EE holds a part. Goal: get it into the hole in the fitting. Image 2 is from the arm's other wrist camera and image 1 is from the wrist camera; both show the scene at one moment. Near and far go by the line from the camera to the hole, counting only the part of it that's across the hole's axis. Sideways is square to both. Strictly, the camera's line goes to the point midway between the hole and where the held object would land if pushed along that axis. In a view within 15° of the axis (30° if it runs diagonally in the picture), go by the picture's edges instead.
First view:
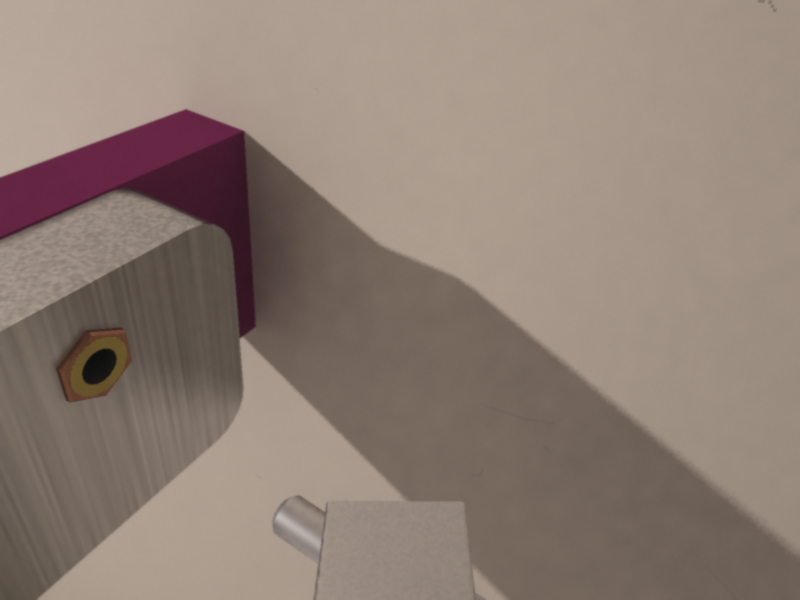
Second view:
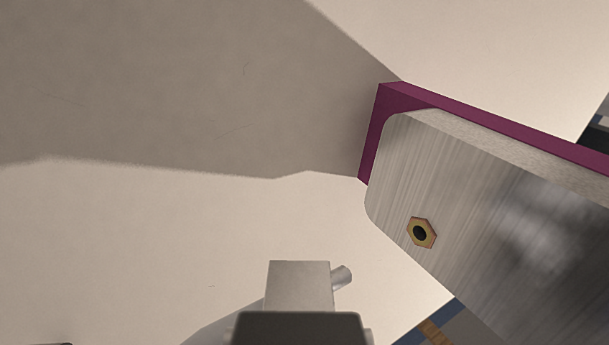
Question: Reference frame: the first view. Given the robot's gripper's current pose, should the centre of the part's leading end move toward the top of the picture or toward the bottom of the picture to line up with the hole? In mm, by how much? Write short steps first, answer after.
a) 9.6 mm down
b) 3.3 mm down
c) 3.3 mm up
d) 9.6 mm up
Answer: Leading end at (282, 511), hole at (99, 366)
Gap along the axis ≈ 37.1 mm
Pushed straight in, it lands at (87, 386)
Its miss has a component of 23.5 px toward the bottom of the picture
Scale that way ≈ 7.13 px/mm
Offset = 23.5 / 7.13 = 3.3 mm
Answer: c
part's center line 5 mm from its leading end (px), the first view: (313, 532)
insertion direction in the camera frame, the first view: [-0.85, -0.38, 0.37]
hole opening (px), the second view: (419, 233)
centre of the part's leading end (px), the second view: (347, 273)
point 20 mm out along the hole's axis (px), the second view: (380, 251)
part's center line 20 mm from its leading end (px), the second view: (290, 303)
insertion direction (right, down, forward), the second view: [0.85, -0.22, 0.48]
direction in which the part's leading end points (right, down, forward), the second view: [0.84, -0.23, 0.50]
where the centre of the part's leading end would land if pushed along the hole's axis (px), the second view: (427, 233)
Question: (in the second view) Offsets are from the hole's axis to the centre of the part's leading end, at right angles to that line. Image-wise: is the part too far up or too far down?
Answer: Too far down
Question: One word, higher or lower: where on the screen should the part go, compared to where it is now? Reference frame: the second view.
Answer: higher
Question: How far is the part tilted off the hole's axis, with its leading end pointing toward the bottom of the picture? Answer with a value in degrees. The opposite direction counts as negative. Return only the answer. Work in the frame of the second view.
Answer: -1
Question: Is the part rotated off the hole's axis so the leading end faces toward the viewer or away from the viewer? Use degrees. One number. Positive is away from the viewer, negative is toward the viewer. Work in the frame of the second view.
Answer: 1
